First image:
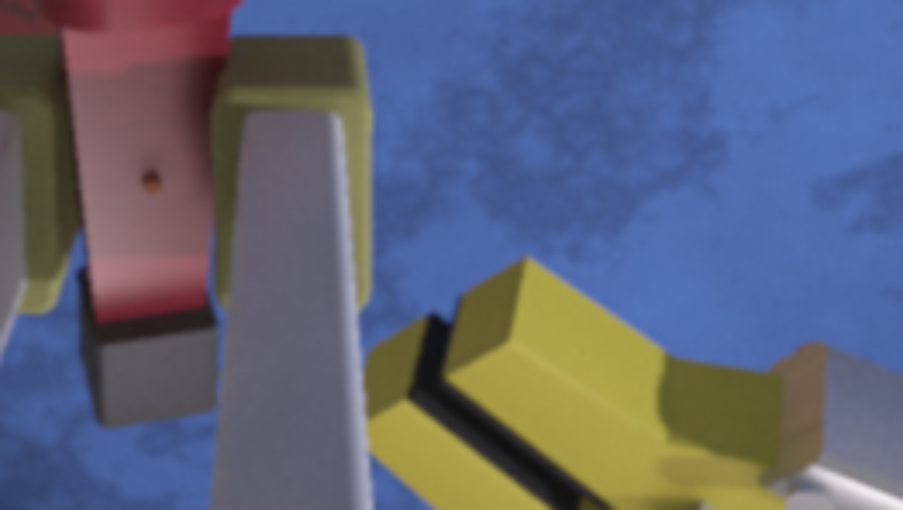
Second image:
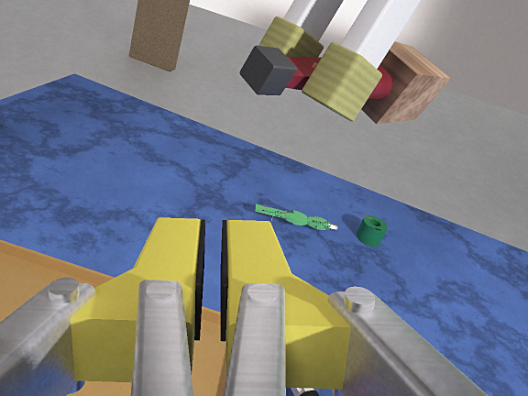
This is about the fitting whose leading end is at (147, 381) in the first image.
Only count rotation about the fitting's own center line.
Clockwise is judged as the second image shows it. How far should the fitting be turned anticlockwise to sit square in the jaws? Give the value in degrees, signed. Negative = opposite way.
14.7

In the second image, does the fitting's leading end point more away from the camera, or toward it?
Toward
